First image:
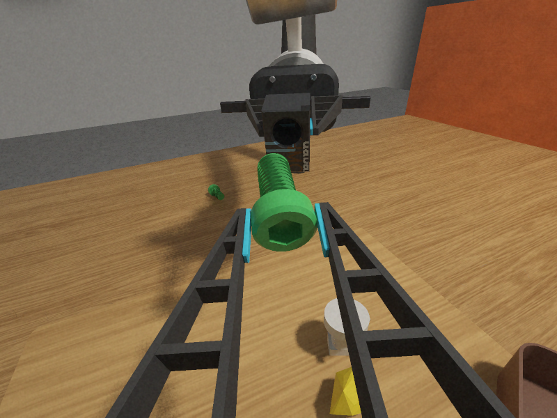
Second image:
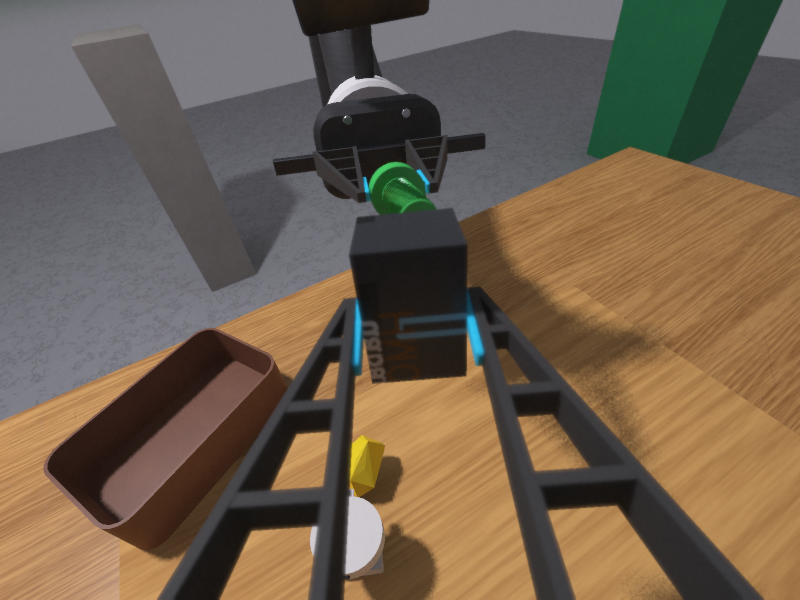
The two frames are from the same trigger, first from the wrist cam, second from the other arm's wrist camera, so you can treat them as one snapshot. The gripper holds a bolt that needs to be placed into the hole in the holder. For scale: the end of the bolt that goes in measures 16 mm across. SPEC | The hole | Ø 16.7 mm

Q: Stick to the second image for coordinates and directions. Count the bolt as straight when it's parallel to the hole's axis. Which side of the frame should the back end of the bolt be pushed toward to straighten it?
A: Right
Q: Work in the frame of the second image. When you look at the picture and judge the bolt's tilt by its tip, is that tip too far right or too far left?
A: The tip is too far right.
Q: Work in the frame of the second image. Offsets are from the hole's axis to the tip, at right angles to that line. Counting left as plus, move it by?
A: 5 mm
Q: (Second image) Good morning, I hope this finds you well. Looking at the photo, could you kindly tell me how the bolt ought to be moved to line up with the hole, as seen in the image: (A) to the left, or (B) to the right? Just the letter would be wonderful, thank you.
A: A
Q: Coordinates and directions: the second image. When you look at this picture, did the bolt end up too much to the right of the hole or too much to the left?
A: right
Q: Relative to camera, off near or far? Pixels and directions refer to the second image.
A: Far
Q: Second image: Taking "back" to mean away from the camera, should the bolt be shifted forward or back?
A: forward
